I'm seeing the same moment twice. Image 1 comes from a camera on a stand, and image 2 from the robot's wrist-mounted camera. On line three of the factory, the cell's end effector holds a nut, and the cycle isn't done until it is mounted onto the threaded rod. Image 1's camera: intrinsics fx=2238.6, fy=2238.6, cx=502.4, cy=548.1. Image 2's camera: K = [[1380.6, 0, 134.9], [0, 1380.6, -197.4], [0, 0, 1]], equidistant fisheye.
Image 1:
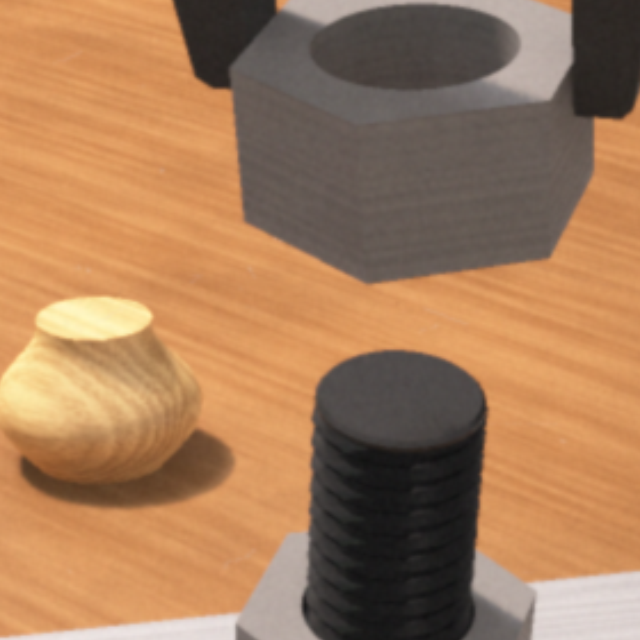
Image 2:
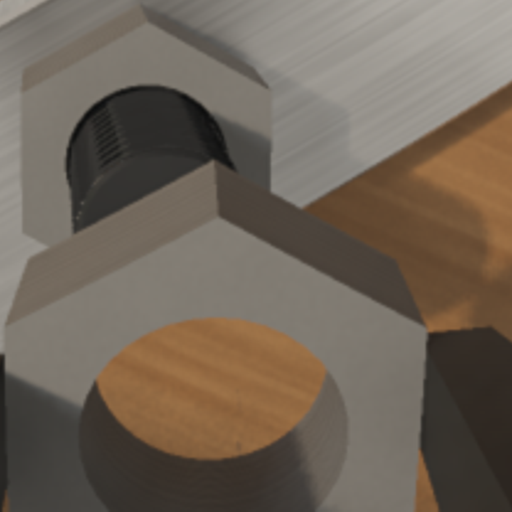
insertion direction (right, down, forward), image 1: [-0.08, 0.79, 0.61]
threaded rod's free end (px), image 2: (166, 236)
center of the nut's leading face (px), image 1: (421, 200)

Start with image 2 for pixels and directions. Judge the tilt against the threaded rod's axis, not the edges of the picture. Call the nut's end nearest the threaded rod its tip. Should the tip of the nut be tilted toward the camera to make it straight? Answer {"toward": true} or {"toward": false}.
{"toward": true}
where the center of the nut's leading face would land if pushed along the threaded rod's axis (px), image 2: (182, 262)
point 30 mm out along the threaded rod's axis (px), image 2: (195, 341)

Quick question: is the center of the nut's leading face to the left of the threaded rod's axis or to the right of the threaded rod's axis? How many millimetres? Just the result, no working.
right, 0.9 mm

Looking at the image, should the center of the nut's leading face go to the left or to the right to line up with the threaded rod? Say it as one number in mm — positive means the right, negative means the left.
-0.9
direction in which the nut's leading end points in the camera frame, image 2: [0.04, 0.00, 1.00]
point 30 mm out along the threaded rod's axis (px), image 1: (415, 152)
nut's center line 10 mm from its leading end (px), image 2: (212, 403)
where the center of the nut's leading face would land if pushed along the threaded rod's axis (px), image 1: (408, 411)
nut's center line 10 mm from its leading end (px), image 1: (417, 110)
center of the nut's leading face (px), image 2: (210, 357)

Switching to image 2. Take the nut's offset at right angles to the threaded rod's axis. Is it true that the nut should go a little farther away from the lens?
No
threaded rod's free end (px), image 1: (401, 394)

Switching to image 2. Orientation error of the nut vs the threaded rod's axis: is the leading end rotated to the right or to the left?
right

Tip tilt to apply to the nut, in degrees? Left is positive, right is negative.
+5°
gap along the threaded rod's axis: 26.4 mm

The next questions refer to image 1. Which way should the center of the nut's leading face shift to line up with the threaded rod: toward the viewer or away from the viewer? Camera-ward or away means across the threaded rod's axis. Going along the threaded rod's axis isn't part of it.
away

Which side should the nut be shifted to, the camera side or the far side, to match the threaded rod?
The far side, 3.4 mm.

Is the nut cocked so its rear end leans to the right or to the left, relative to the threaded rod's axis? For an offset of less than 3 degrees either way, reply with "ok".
left
